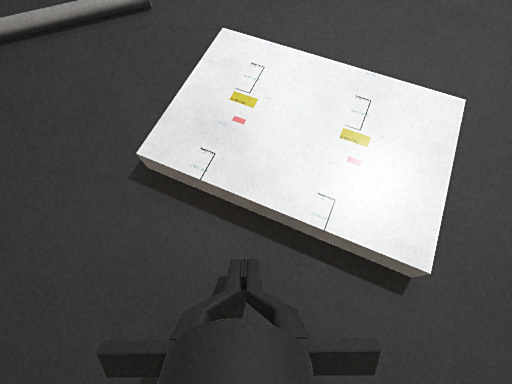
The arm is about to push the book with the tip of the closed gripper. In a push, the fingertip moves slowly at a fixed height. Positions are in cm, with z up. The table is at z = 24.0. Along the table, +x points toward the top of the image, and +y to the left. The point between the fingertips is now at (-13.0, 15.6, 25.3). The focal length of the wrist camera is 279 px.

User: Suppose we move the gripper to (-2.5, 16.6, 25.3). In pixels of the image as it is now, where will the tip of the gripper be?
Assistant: (234, 120)

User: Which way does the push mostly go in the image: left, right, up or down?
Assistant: up

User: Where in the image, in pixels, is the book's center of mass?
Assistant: (303, 134)

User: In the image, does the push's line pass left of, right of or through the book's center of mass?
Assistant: Left of it

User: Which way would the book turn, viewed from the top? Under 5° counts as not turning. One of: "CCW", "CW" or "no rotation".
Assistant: CW

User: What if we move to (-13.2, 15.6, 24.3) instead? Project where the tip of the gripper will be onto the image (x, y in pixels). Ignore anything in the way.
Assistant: (245, 269)

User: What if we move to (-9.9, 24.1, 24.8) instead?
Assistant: (118, 218)

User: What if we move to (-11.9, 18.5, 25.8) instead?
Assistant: (197, 244)
